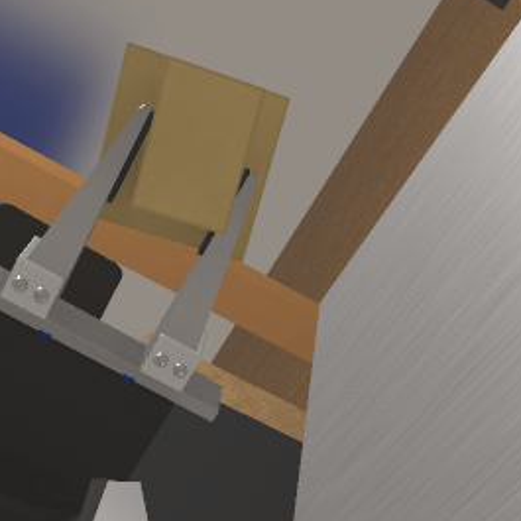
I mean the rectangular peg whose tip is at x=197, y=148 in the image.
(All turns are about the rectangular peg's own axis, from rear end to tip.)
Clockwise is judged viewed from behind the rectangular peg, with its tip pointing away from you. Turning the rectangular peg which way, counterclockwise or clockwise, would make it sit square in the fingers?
counterclockwise
